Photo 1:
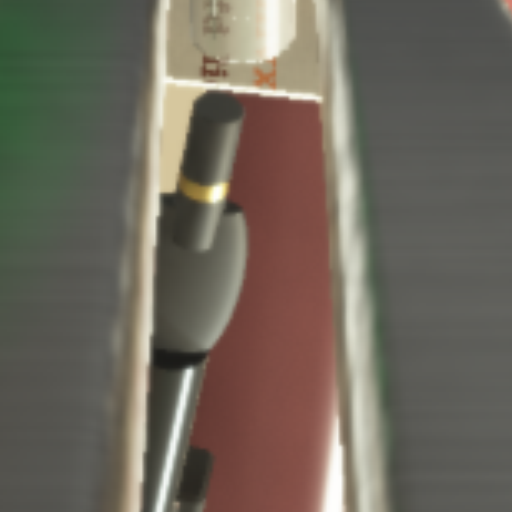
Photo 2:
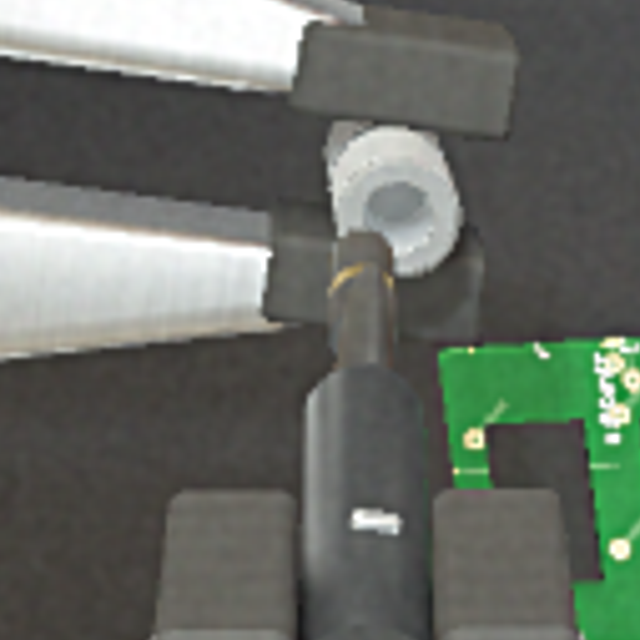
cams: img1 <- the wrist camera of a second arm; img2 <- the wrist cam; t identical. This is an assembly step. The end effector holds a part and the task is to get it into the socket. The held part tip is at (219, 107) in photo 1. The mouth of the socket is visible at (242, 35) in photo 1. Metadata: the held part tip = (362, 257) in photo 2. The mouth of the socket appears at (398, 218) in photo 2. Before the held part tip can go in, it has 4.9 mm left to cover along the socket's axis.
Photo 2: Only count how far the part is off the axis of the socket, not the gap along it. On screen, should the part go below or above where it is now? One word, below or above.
above
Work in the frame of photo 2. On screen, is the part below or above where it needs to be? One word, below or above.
below
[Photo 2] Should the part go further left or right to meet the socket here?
right
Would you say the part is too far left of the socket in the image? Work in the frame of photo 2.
Yes
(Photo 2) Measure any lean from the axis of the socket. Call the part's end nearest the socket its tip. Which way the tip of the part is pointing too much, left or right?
It points too much to the right.
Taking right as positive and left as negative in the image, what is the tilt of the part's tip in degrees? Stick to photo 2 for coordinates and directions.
2°
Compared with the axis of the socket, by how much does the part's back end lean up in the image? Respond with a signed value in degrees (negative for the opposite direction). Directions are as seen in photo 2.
-10
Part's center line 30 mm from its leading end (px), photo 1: (155, 404)
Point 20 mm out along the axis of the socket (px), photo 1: (242, 243)
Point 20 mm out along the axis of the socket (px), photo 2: (417, 291)
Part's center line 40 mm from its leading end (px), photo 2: (365, 565)
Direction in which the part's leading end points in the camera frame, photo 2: [0.00, -0.42, 0.91]
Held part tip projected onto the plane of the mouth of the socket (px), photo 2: (359, 239)
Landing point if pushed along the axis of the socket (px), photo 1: (218, 53)
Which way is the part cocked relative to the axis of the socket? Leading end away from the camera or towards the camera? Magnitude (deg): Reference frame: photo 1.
Away, 1°
